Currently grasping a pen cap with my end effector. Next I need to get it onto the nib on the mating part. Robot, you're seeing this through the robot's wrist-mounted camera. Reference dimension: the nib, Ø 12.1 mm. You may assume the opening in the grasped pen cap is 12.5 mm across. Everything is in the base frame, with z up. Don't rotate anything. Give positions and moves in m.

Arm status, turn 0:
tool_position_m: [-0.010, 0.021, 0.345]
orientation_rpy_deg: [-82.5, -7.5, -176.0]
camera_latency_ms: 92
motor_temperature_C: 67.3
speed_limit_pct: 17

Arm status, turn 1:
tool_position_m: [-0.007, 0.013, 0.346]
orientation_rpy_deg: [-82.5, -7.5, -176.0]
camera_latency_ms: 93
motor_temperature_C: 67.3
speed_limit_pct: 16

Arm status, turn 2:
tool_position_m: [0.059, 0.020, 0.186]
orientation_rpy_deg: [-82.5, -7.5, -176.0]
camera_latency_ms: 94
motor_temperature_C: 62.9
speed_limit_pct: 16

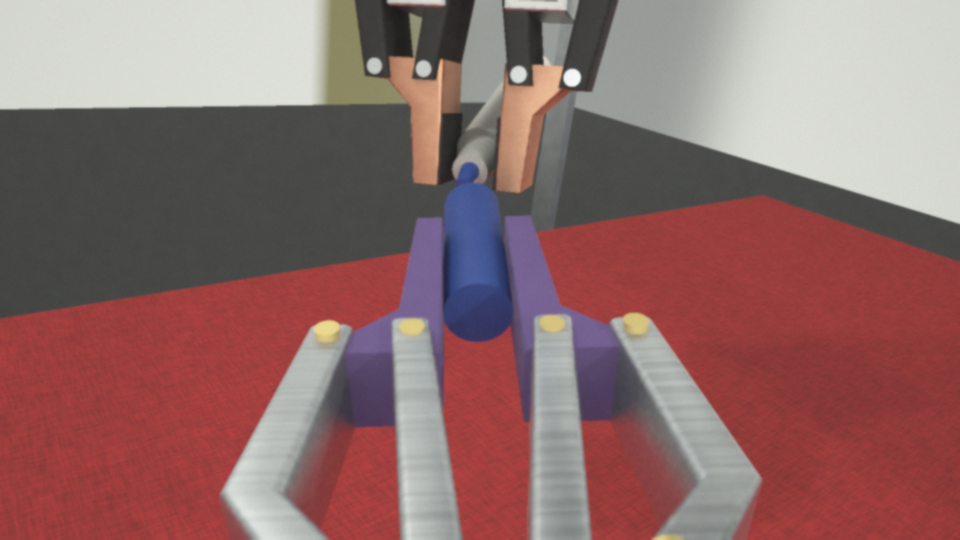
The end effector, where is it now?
[0.059, 0.020, 0.186]
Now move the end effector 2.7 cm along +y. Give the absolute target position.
[0.059, 0.047, 0.186]
